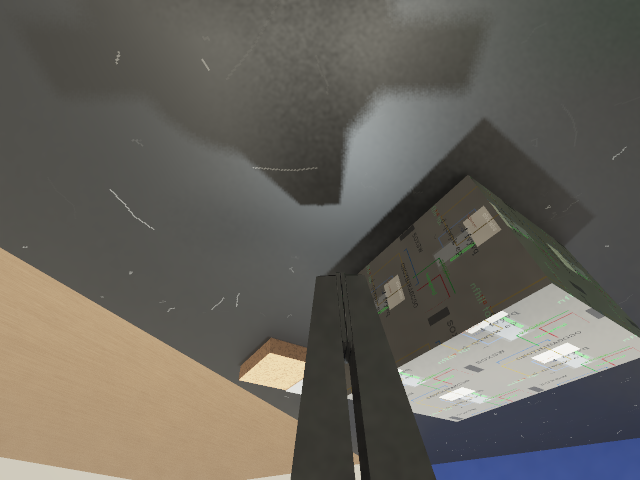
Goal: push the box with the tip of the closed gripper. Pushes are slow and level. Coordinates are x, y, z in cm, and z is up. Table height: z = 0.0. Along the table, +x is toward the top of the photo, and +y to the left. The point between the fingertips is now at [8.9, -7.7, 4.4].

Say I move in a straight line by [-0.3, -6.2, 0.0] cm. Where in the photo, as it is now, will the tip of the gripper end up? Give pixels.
[490, 286]

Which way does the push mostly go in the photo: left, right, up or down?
right

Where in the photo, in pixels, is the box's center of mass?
[461, 316]

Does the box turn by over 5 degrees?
Yes.
